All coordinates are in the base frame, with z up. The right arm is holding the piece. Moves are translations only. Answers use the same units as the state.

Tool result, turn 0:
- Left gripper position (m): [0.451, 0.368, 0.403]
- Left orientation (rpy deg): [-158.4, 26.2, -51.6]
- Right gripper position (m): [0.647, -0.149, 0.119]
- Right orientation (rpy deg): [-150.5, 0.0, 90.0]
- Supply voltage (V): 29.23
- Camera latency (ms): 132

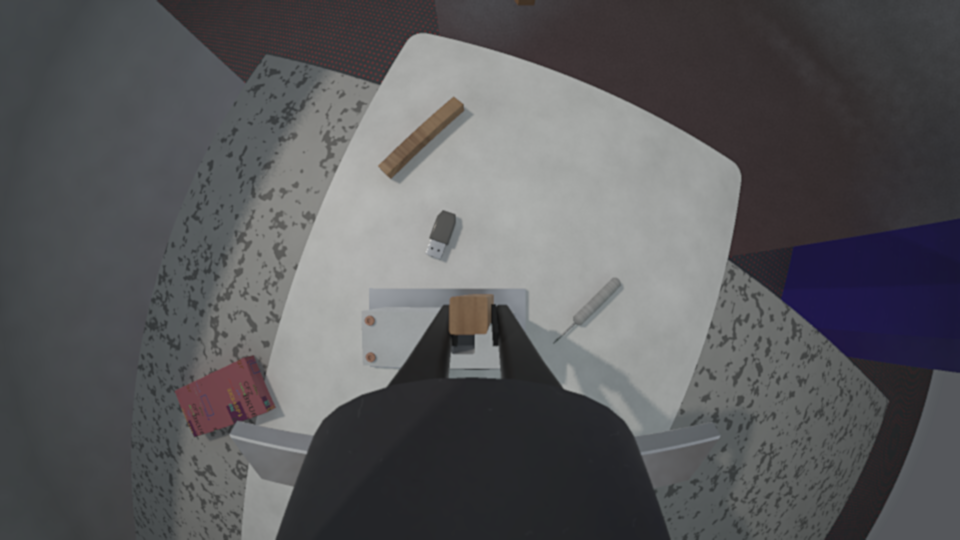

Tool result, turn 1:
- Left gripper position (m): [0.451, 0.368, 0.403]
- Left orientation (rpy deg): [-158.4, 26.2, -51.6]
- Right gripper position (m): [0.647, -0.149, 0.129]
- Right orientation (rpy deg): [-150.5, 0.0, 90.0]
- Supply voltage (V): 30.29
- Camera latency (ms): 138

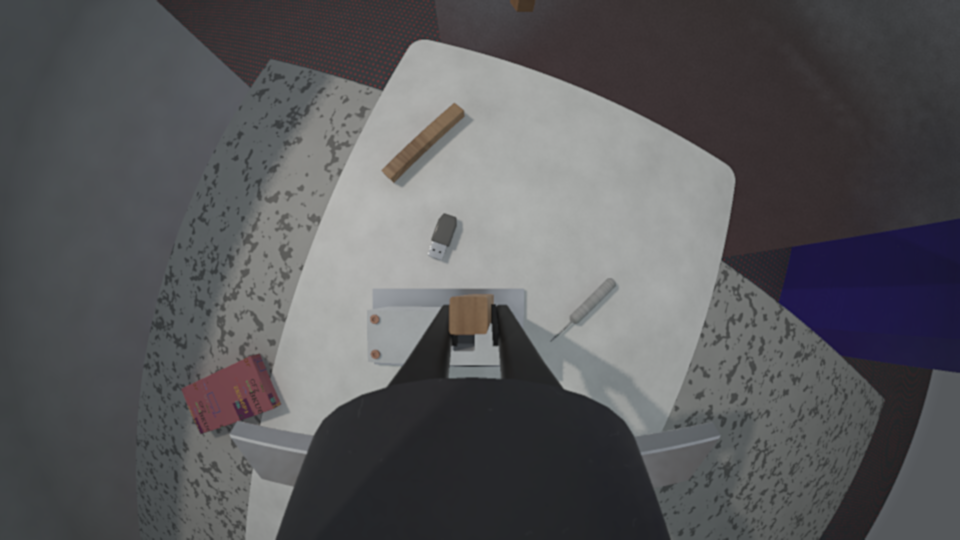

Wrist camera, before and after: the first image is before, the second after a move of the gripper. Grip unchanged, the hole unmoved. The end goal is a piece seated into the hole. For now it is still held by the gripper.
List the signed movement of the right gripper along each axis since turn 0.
[0.000, 0.000, 0.010]
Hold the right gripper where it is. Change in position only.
[0.000, 0.000, 0.000]
